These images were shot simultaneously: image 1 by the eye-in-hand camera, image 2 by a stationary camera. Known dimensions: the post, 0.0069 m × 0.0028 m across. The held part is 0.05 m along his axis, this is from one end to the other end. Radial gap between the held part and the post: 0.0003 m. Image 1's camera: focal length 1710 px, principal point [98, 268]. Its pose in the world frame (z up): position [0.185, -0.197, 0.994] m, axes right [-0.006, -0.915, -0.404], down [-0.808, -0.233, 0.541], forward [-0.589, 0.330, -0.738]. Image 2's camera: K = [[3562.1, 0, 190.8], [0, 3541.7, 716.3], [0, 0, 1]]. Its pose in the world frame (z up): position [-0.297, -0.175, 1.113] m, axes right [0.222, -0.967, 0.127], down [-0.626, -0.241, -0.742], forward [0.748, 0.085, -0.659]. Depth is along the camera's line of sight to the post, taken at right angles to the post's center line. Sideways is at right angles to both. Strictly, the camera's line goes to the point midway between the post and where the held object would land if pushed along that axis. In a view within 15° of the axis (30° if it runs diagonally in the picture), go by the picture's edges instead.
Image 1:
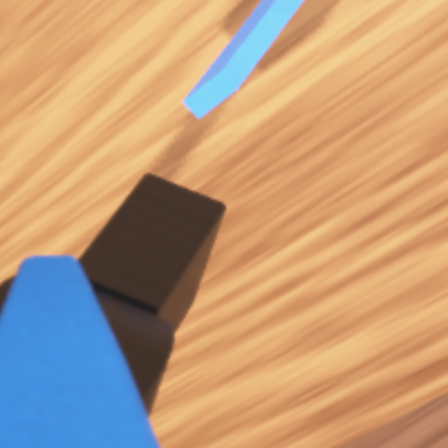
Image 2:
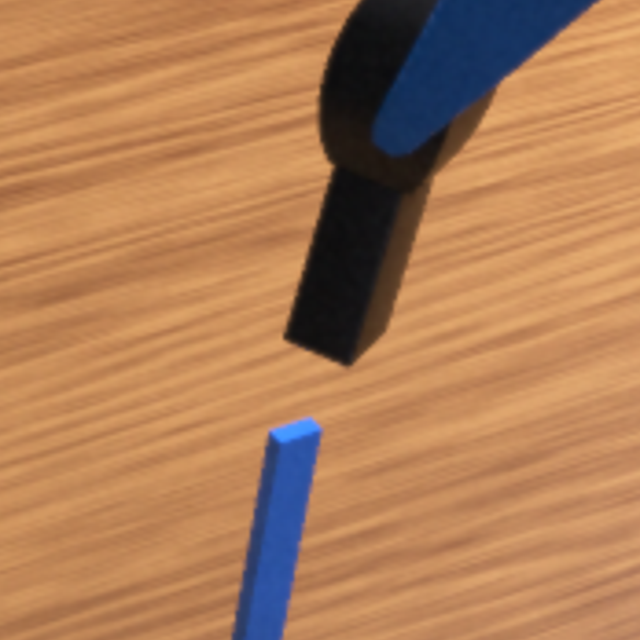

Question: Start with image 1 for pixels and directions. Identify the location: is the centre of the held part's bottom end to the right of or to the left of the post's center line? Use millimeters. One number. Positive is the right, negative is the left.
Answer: 6.0
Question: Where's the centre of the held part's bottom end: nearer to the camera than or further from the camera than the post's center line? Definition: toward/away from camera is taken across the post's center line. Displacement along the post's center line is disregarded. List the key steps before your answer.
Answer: Image 1: leading end at [169, 239], post at [209, 95]
Image 2: leading end at [334, 336], post at [295, 430]
Let g be the gap along the axis, d the offset away from image 1's camera, and s the offset to the right in image 1
s ≈ 6.0 mm
In image 1 it looks 15.1 mm out along the axis: 0.58 g + 0.81 d - 0.02 s = 15.1
In image 2 it looks 12.7 mm out along the axis: 0.81 g - 0.49 d - 0.33 s = 12.7
Solving: g = 20.6 mm, d = 4.1 mm
So: Further
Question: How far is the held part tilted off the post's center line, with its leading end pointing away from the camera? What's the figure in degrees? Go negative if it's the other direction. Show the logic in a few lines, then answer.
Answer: If it were straight, the held part would be seen about 40° from end-on
It's seen about 31° from end-on
Its tail end leans 40 - 31 = 9° nearer to the camera, so its leading end points further from the camera
So: 9
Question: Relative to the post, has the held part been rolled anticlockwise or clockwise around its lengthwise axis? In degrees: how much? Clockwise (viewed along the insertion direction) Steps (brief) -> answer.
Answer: Across its leading end, its midline runs from [128, 223] to [210, 256]
Matched to the post, that would run from [139, 206] to [198, 272]
So it's rolled about 30° anticlockwise
So: Anticlockwise, 30°
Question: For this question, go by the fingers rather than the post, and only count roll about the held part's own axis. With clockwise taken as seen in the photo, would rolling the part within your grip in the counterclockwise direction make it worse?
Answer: No
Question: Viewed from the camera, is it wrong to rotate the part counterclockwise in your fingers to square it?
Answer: No
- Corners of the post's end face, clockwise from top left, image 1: [182, 101], [221, 71], [237, 89], [198, 118]
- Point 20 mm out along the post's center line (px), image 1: [143, 181]
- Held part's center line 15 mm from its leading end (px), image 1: [126, 301]
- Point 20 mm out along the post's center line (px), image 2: [318, 307]
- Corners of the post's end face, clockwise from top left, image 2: [268, 431], [310, 417], [322, 429], [280, 442]
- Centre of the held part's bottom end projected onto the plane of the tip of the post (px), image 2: [310, 463]
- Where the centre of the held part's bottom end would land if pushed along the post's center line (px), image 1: [234, 147]
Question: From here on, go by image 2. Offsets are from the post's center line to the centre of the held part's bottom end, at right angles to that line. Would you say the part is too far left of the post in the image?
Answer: No
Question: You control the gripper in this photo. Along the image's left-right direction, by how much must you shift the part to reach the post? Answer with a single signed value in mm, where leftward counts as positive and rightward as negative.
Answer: +2.8 mm
